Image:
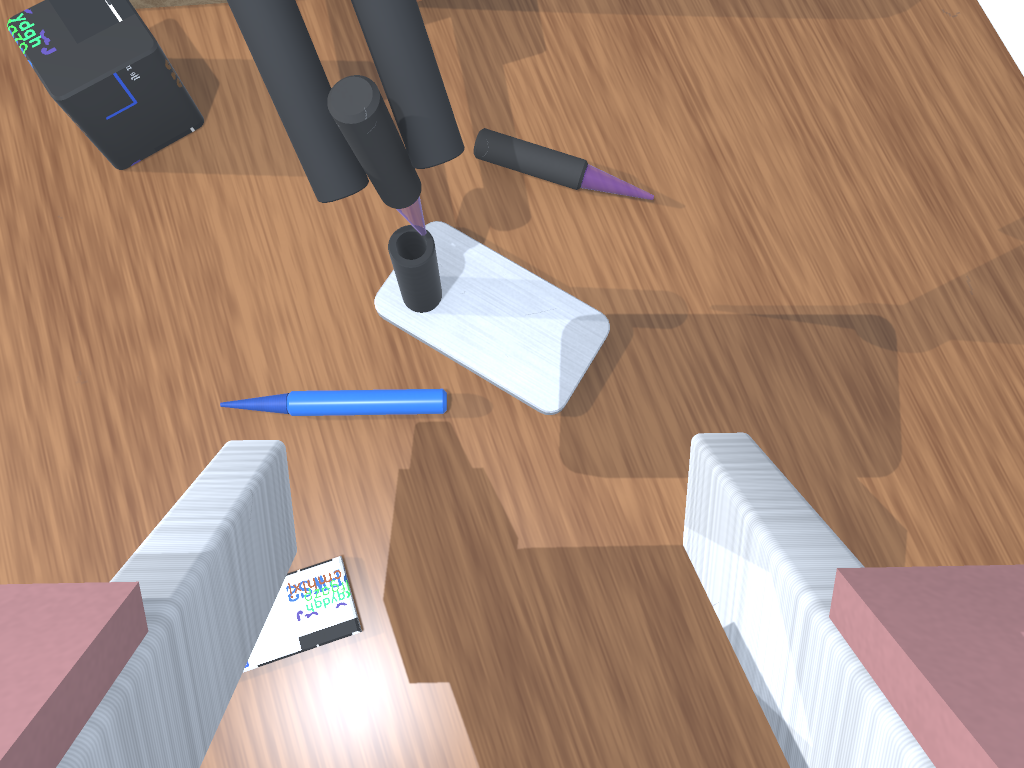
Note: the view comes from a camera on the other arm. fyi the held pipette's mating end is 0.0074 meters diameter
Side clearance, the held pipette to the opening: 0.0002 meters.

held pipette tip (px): [423, 232]
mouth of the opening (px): [411, 245]
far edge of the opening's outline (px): [408, 231]
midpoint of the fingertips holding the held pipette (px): [391, 175]
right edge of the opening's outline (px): [426, 242]
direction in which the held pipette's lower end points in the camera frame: [0.11, 0.20, 0.97]
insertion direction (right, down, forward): [-0.02, 0.25, 0.97]
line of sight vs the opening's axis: 26.1 deg
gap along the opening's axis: 4.7 mm
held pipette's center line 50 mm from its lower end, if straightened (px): [400, 107]
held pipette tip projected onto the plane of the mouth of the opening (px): [424, 241]
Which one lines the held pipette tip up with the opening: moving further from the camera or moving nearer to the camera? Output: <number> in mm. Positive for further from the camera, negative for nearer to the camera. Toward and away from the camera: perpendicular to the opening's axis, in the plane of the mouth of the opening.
-0.5
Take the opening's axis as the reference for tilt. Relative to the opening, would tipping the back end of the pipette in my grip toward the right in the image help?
Yes
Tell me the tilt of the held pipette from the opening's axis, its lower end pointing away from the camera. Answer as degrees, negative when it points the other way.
1.0
